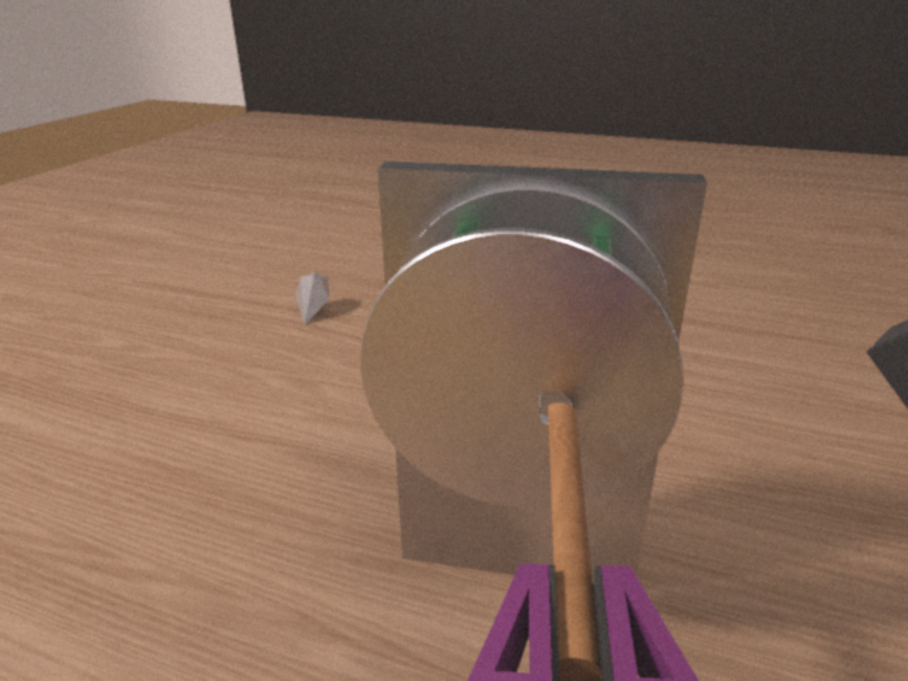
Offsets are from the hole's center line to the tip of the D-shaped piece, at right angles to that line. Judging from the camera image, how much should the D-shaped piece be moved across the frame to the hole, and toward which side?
2 mm toward the left
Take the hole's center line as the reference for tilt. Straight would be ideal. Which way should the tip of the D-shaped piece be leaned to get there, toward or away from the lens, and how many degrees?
Away from the lens, 3.2°
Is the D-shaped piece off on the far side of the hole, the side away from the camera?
Yes
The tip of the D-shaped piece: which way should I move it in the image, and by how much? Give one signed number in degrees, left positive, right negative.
-5.6°
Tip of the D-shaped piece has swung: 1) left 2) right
1
